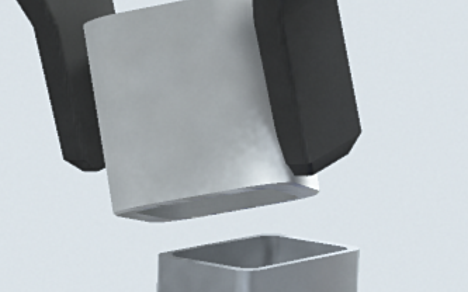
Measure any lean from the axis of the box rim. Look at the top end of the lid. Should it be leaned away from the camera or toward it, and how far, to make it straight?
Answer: Toward the camera, 14 degrees
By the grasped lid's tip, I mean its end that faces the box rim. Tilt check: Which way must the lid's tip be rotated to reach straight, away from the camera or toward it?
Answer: The tip must be rotated 14° away from the camera.
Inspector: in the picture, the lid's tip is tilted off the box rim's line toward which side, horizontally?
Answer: Right
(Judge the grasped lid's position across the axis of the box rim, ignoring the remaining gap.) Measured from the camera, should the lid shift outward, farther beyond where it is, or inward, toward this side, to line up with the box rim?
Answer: Inward
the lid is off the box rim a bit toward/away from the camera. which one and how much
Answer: away, 4 mm
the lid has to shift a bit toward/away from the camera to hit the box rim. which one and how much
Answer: toward, 4 mm
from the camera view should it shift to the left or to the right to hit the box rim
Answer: to the right
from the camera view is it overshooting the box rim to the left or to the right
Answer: to the left
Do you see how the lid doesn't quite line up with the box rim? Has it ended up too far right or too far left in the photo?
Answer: It's ended up too far left.
